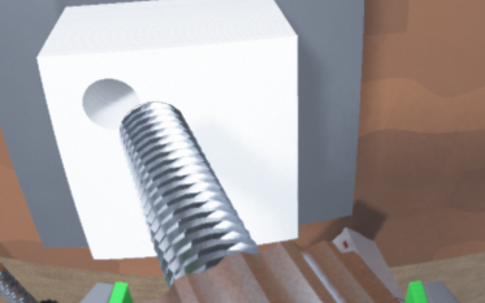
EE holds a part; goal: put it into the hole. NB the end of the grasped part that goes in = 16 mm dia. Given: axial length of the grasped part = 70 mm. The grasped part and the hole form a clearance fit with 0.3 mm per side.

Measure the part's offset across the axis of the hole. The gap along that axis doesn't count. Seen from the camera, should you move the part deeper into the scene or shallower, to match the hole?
Deeper
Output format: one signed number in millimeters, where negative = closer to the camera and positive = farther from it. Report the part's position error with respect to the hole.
-10
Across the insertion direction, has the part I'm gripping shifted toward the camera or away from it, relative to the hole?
It has shifted toward the camera.
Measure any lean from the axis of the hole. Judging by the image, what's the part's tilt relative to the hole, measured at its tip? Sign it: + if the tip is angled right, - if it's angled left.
-13°
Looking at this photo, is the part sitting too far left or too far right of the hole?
It's sitting too far right.
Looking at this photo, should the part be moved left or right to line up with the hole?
It should be moved left.
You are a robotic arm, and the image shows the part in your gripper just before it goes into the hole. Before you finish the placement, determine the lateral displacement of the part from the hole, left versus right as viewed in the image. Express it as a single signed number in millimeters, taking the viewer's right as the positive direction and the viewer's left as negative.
+11 mm
